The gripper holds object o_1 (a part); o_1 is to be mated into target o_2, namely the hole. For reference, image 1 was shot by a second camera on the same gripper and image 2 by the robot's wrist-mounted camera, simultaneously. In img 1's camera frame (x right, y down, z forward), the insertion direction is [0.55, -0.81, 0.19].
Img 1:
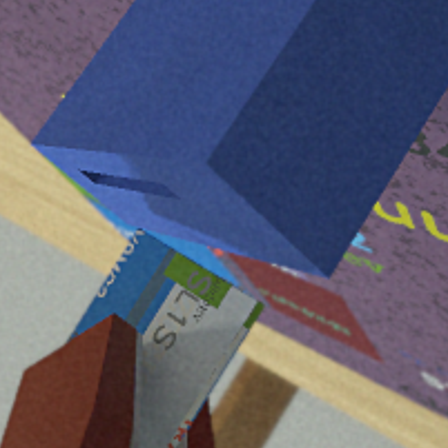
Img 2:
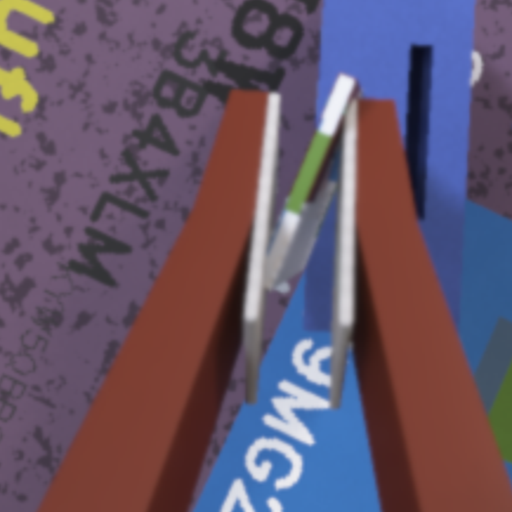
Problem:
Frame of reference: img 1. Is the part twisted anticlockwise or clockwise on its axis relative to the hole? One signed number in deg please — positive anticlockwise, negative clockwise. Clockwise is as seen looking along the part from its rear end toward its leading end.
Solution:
-19
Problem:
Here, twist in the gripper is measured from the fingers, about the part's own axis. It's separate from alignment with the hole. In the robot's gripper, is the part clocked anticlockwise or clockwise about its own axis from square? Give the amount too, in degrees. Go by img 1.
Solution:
Clockwise, 19°
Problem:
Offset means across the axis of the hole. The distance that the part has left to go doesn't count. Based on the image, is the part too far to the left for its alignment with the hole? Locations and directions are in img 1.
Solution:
No
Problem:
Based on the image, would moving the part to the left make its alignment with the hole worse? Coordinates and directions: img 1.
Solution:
No
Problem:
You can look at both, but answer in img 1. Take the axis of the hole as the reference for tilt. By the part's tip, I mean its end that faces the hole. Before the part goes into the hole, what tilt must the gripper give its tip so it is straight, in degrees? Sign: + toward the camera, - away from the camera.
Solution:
-10°
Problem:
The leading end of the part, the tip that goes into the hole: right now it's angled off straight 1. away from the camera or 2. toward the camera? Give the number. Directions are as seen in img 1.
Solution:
2
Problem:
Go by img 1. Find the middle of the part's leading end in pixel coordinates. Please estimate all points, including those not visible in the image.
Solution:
[197, 263]
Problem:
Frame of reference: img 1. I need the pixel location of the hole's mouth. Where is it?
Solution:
[125, 183]
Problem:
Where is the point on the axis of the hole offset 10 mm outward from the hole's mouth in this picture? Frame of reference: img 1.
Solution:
[84, 242]
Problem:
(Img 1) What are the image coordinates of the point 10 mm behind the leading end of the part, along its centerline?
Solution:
[158, 325]
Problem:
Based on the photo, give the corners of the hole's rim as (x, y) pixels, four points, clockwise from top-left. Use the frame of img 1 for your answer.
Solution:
[78, 169], [163, 183], [181, 199], [94, 183]
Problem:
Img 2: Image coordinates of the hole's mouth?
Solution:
[417, 131]
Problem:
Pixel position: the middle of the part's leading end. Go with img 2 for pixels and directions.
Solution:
[330, 183]
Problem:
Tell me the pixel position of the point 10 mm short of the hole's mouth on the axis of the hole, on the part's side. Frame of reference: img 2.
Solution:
[425, 136]
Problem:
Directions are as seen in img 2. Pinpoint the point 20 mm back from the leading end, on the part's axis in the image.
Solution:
[316, 181]
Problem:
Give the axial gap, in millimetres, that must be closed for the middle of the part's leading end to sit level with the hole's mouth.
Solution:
4 mm
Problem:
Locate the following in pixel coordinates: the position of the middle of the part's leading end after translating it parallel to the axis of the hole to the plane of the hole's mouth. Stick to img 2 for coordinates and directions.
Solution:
[330, 180]
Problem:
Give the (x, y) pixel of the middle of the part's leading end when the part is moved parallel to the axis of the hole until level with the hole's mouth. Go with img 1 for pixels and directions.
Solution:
[212, 240]
